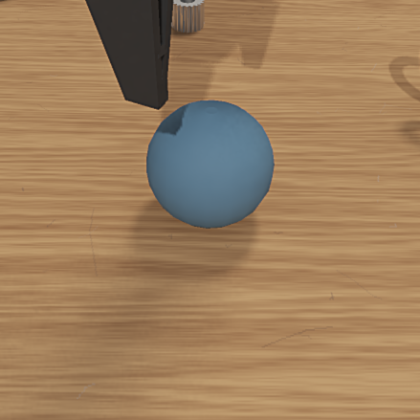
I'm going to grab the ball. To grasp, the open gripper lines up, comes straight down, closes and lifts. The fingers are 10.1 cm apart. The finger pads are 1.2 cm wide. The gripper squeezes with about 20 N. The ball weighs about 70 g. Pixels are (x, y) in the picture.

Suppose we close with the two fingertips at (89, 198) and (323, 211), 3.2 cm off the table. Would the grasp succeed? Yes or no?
No
